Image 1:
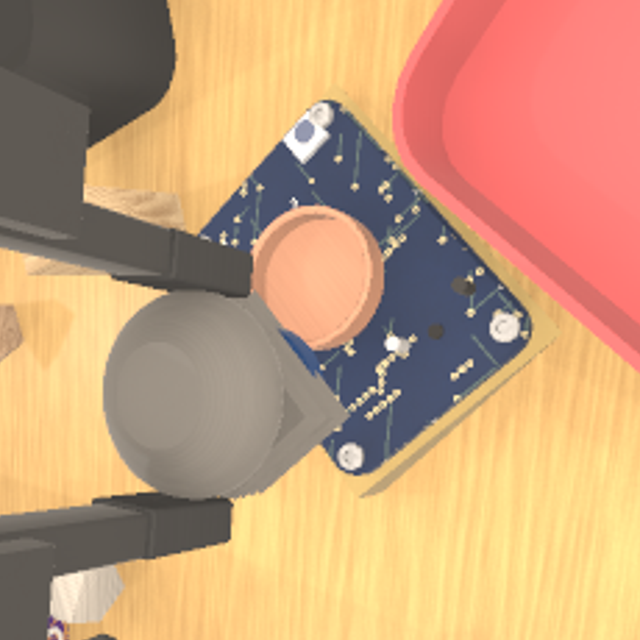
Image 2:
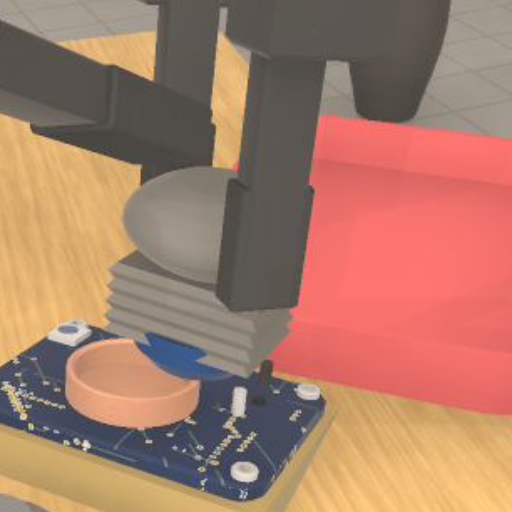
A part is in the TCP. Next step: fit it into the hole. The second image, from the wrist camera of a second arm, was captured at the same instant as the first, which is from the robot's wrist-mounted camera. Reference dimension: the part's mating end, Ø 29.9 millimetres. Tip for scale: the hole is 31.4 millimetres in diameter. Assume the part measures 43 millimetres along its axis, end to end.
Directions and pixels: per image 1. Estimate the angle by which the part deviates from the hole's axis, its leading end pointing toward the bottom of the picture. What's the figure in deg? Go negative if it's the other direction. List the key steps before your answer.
Leading end at (274, 391)
30 mm back along its center line: (198, 394)
If it were straight, that would be at (195, 386)
The difference has a component of 7.0 px toward the bottom of the picture
At about 5.08 px/mm, that's 7.0 / 5.08 = 1.4 mm
Its rear end leans asin(1.4 / 30) = 3° that way, so its leading end points toward the top of the picture
Final answer: -3
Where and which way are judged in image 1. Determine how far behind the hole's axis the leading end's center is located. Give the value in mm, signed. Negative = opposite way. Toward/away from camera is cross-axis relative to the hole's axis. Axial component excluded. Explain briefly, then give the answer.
Image 1: leading end at (274, 391), hole at (304, 276)
Image 2: leading end at (194, 357), hole at (134, 366)
Let g be the gap along the axis, d the offset away from image 1's camera, and s the offset downward in image 1
s ≈ 28.0 mm
In image 1 it looks -1.6 mm out along the axis: 0.51 g + 0.85 d - 0.12 s = -1.6
In image 2 it looks 3.1 mm out along the axis: 0.89 g - 0.1 d - 0.44 s = 3.1
Solving: g = 16.4 mm, d = -7.8 mm
Final answer: -7.8
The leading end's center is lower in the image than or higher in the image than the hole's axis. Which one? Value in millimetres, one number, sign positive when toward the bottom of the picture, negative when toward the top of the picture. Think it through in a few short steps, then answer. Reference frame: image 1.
Leading end at (274, 391), hole at (304, 276)
Gap along the axis ≈ 16.4 mm
Pushed straight in, it lands at (308, 393)
Its miss has a component of 114.5 px toward the bottom of the picture
Scale that way ≈ 4.09 px/mm
Offset = 114.5 / 4.09 = 28.0 mm
Final answer: +28.0
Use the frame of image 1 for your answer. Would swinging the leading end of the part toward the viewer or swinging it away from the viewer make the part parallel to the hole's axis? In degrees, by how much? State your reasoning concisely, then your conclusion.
Leading end at (274, 391)
30 mm back along its center line: (198, 394)
If it were straight, that would be at (195, 386)
The difference has a component of 3.9 px toward the viewer
At about 4.14 px/mm, that's 3.9 / 4.14 = 0.9 mm
Its rear end leans asin(0.9 / 30) = 2° that way, so its leading end points away from the viewer
Final answer: Toward, 2°
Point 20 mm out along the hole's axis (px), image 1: (261, 262)
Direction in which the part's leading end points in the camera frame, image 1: [0.55, -0.02, 0.84]
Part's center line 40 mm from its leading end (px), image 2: (219, 194)
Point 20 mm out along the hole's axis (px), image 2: (139, 296)
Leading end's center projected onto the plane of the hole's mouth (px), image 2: (188, 418)
